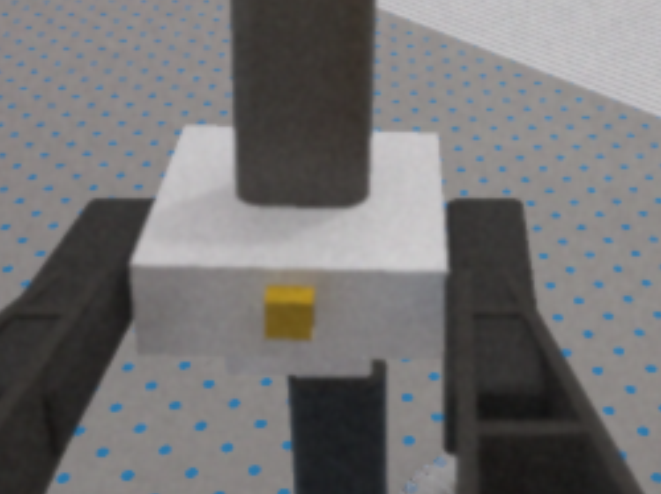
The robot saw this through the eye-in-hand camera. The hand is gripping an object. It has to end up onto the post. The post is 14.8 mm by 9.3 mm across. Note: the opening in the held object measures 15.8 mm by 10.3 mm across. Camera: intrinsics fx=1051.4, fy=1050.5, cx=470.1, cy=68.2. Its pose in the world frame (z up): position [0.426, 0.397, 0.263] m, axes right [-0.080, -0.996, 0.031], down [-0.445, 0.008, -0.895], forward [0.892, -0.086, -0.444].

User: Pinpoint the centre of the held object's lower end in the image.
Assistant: [302, 343]
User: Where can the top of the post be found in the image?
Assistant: [336, 357]
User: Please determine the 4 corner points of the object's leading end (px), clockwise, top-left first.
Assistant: [238, 310], [373, 312], [371, 378], [223, 376]
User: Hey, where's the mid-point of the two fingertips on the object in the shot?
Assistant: [307, 225]
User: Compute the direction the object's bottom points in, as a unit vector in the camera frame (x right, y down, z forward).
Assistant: [-0.07, 0.91, 0.42]
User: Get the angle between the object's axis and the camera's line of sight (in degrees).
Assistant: 51
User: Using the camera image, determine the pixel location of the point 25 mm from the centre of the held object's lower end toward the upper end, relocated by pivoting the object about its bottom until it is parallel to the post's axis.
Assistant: [294, 190]
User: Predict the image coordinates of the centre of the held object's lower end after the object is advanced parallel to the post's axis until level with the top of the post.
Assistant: [304, 388]
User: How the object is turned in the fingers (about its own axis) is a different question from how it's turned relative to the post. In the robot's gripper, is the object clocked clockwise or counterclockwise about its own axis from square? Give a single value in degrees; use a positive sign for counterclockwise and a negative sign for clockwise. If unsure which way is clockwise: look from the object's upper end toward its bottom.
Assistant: 3
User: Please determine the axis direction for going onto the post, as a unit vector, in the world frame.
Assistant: [0.00, 0.00, -1.00]
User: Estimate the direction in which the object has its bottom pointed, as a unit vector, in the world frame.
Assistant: [-0.03, 0.04, -1.00]
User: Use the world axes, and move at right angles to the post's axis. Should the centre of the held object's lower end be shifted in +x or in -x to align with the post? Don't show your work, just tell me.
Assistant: +x
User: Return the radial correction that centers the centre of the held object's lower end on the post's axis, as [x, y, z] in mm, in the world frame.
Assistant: [6.1, -4.3, 0.0]
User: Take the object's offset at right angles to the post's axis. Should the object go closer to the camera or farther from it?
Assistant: Farther
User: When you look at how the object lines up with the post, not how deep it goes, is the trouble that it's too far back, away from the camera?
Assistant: No
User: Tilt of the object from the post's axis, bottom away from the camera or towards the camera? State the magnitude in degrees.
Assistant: 1 degree towards
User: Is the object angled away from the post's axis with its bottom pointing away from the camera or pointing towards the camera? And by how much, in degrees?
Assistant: 1 degree towards
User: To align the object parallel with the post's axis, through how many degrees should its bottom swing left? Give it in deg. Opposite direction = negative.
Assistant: -3
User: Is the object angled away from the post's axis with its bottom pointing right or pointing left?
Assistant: left
